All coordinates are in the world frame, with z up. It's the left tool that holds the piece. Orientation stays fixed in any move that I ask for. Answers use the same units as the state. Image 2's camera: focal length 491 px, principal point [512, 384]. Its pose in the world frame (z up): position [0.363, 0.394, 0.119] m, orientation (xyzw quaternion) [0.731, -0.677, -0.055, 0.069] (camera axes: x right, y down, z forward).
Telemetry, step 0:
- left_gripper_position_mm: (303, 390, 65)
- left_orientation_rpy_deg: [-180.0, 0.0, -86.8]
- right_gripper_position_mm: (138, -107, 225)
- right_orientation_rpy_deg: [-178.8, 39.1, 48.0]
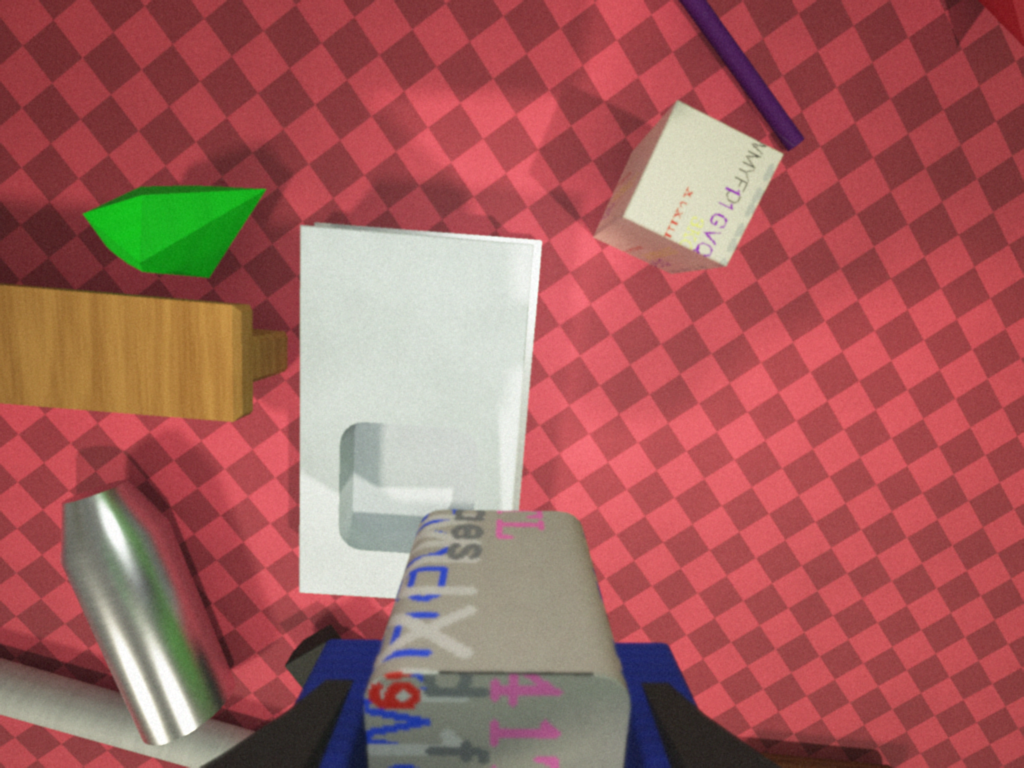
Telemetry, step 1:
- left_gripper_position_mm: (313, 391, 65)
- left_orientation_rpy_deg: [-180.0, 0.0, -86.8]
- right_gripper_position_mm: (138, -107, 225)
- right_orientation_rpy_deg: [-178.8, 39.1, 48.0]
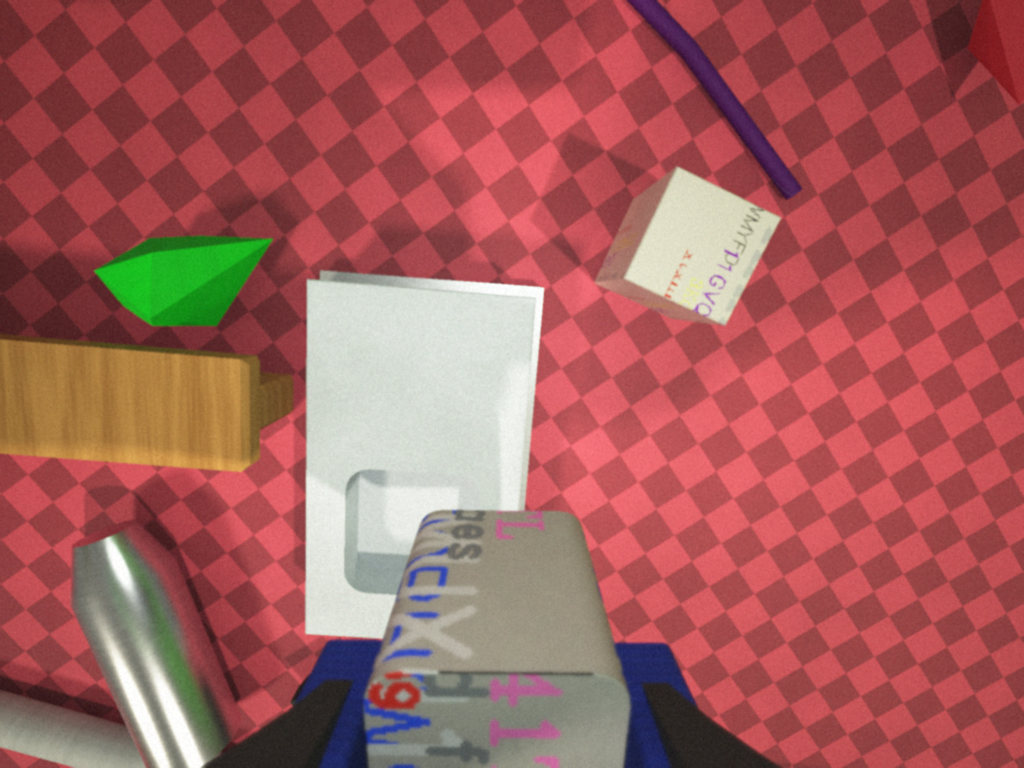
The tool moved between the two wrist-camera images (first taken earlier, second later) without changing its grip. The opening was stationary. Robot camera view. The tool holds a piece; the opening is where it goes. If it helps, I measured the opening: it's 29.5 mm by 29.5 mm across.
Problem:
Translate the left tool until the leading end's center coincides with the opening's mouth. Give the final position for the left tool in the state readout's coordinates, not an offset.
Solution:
(307, 410, 39)
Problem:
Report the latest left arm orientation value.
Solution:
[-180.0, 0.0, -86.8]
